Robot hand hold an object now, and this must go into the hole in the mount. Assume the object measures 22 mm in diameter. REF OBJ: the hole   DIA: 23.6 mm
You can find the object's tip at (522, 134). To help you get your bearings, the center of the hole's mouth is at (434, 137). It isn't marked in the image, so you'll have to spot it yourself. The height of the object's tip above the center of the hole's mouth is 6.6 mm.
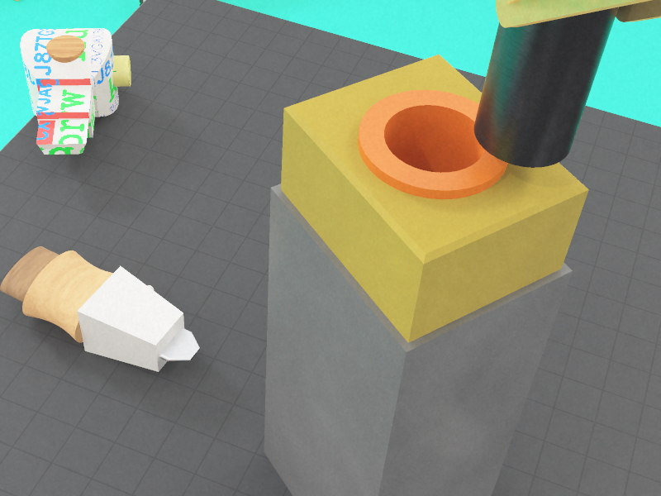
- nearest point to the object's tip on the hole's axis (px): (438, 115)
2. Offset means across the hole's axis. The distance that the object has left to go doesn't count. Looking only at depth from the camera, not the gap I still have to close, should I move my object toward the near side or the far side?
Toward the far side.
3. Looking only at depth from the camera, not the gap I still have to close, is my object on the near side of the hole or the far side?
It's on the near side.
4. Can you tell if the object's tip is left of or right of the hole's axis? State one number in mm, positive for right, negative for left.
19.2
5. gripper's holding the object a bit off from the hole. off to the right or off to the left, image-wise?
to the right
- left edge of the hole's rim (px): (385, 127)
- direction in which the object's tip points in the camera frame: [-0.09, 0.69, 0.71]
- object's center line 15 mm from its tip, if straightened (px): (536, 81)
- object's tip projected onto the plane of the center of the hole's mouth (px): (516, 156)
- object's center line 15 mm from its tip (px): (538, 80)
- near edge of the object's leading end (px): (517, 165)
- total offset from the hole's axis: 19.2 mm
